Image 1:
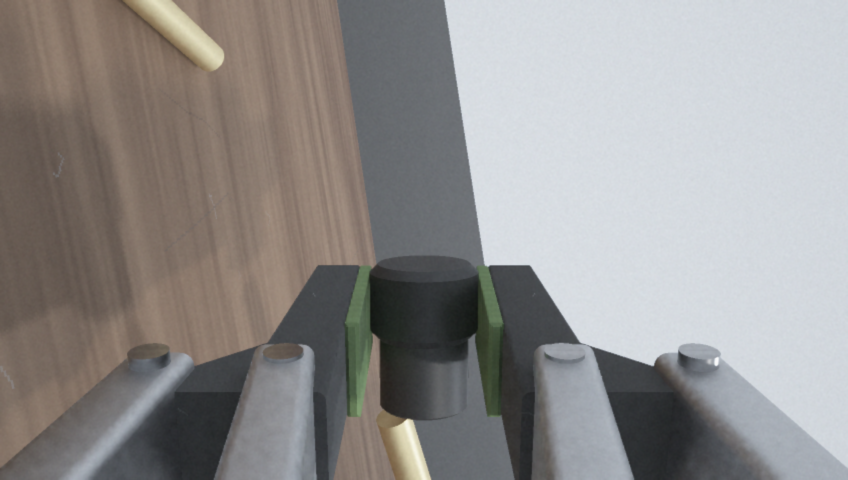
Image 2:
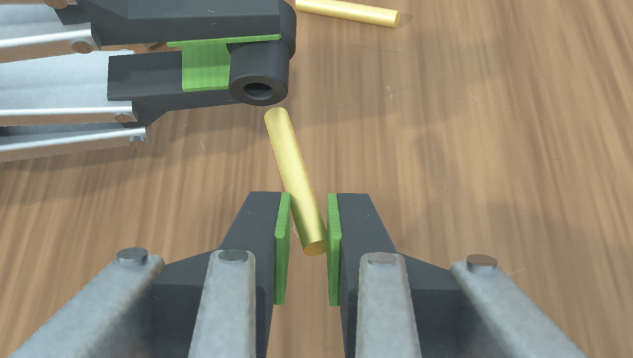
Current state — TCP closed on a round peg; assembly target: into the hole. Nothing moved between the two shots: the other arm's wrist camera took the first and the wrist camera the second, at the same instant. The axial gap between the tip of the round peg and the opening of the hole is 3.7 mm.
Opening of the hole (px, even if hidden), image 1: (424, 404)
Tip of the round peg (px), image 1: (393, 416)
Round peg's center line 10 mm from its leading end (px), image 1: (407, 460)
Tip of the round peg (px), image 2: (275, 115)
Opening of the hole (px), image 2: (258, 91)
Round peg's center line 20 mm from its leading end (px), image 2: (294, 176)
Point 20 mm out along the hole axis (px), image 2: (253, 165)
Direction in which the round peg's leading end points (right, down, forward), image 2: [-0.26, -0.77, 0.59]
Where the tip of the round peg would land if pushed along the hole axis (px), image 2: (276, 103)
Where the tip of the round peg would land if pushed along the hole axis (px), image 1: (392, 395)
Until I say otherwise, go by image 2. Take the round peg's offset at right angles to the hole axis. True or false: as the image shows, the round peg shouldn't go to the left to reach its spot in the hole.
False
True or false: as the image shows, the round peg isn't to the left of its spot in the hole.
True
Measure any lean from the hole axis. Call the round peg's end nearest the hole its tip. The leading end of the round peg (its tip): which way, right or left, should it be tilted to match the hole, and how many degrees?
Right, 14°
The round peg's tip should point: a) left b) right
b
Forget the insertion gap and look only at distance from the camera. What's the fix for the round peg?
Move it toward the camera.
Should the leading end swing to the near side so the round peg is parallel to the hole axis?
Yes
